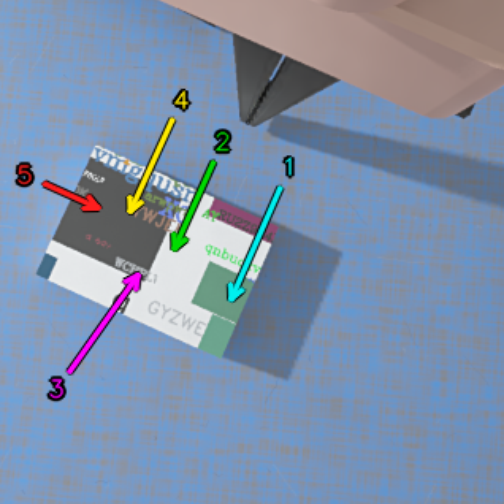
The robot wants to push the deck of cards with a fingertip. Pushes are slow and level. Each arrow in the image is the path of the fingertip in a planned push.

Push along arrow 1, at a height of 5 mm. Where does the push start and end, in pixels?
From (280, 188) to (231, 299)

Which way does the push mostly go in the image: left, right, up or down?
down

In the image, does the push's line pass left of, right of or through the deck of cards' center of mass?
Right of it

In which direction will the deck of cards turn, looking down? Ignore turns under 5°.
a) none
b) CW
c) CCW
b
